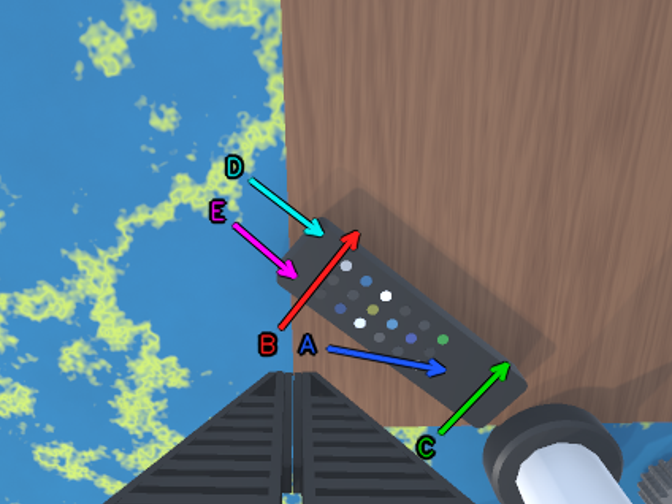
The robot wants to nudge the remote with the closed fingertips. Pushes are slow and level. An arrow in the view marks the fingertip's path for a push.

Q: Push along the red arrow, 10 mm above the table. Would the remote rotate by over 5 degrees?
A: Yes.

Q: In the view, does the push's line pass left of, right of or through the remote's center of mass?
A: Left of it

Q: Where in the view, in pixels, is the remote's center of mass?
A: (403, 327)

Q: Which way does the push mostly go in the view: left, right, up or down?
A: up

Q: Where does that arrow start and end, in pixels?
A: From (281, 327) to (356, 233)
